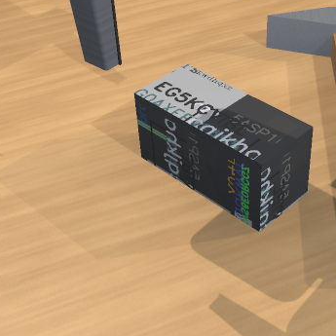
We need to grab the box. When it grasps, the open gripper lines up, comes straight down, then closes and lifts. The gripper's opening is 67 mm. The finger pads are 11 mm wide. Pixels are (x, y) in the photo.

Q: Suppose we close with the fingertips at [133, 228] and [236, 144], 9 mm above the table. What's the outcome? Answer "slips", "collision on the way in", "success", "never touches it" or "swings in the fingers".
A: collision on the way in
